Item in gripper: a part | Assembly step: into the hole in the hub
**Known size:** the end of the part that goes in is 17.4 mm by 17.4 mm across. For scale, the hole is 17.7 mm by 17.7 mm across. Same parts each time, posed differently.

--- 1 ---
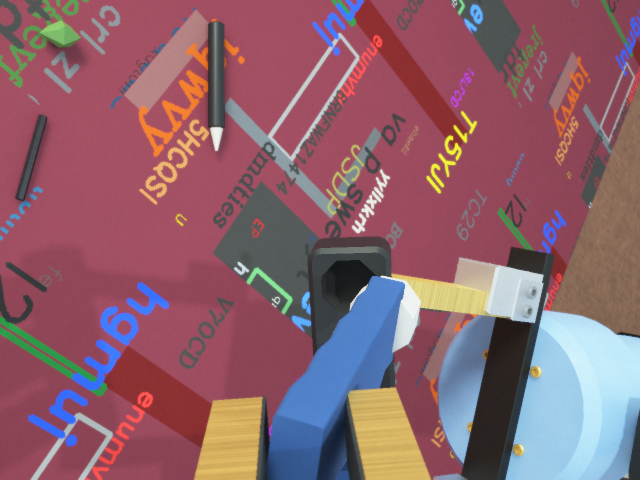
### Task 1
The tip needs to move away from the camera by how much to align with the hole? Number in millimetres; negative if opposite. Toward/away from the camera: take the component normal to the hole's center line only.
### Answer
+1.6

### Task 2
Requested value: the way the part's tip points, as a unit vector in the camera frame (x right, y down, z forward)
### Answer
[0.30, -0.24, 0.92]

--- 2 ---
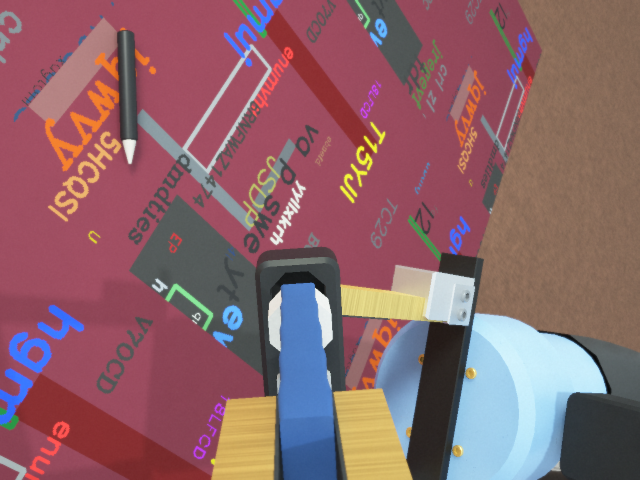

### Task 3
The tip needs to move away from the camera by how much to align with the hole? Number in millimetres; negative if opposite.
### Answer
0.0

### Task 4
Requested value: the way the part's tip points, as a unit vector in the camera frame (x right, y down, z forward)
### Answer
[-0.04, -0.21, 0.98]

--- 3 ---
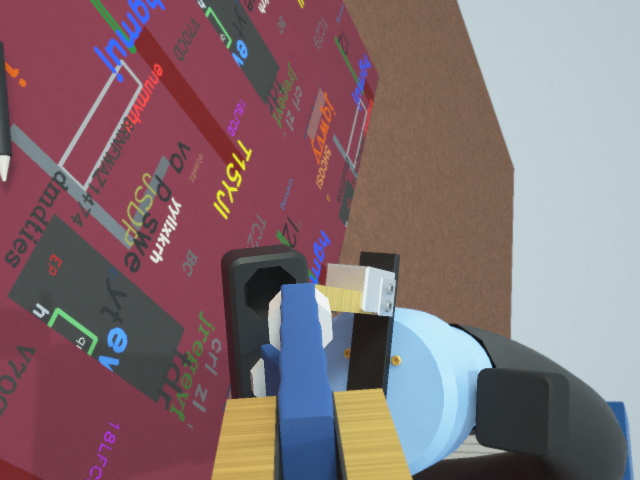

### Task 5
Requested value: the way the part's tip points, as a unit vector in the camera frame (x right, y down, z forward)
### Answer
[-0.04, -0.21, 0.98]

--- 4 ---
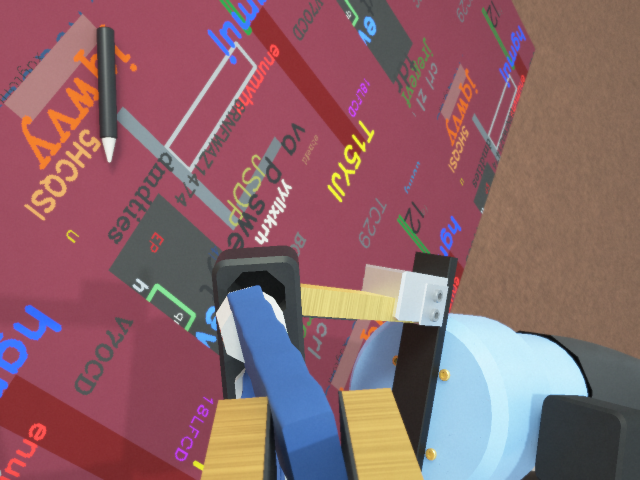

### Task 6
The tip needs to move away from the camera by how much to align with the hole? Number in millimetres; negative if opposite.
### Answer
-2.9

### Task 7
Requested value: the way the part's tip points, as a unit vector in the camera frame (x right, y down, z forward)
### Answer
[-0.24, -0.20, 0.95]

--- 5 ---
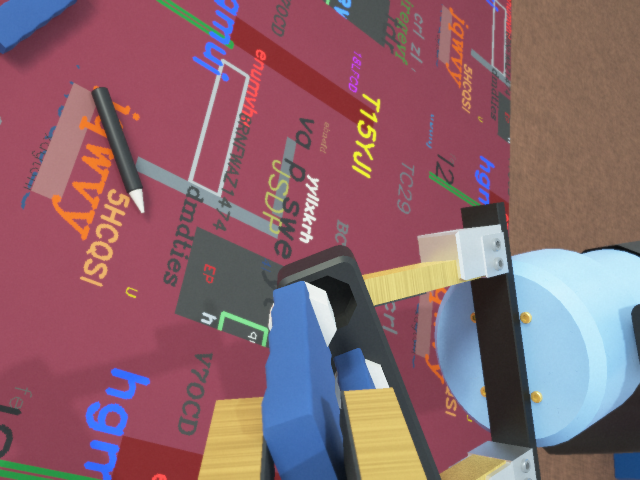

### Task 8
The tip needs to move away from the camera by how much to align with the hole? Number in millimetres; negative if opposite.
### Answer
+2.7

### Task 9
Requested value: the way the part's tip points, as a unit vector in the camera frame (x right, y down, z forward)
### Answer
[-0.03, -0.21, 0.98]
